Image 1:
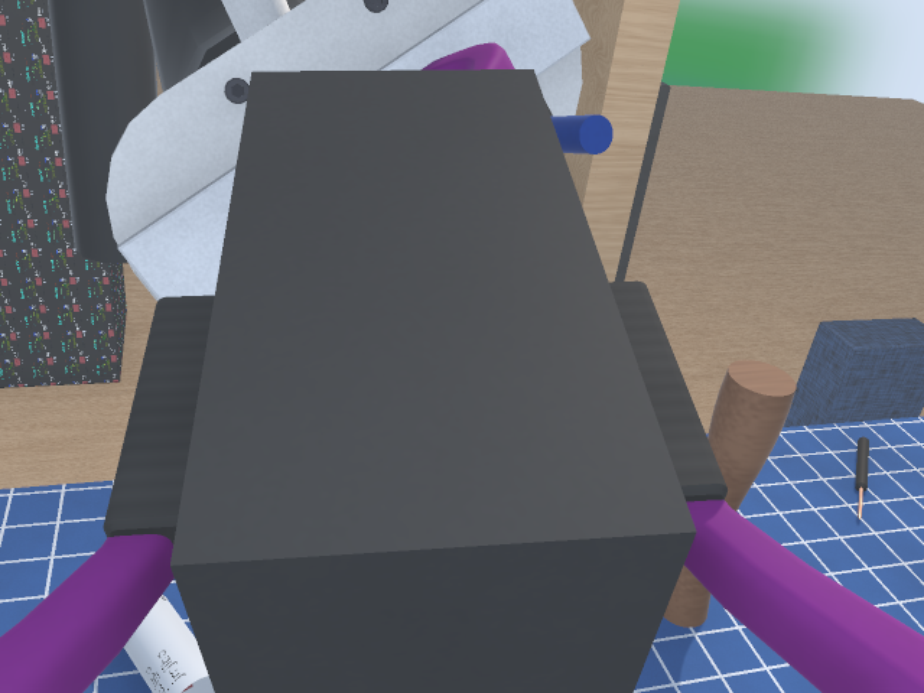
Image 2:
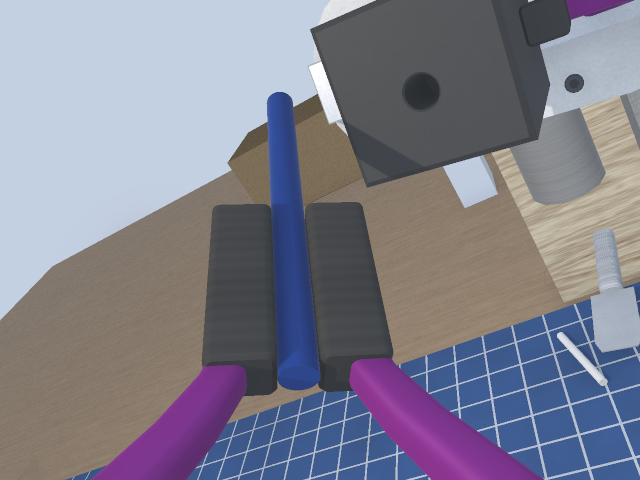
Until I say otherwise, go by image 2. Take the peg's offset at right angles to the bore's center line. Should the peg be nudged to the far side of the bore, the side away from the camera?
No
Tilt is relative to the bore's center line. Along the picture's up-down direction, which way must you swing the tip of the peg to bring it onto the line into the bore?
Downward
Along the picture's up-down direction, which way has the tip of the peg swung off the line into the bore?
Upward
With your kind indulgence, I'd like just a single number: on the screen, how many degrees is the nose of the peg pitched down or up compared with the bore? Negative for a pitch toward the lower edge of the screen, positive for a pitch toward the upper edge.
+30°
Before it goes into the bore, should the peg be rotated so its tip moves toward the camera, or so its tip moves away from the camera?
It should be rotated so its tip moves toward the camera.
